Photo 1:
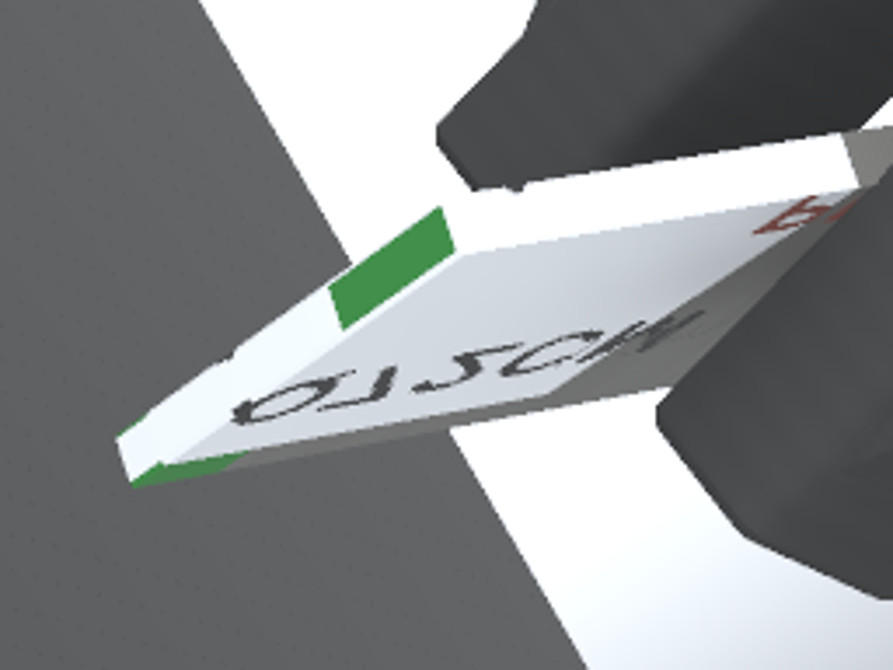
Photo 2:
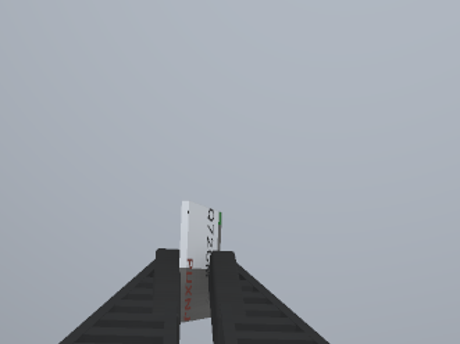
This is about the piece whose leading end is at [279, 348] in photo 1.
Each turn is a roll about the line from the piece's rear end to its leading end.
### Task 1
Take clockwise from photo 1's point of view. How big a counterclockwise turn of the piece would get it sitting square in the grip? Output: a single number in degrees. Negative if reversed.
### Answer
+27
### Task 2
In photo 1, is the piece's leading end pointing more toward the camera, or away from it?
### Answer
toward
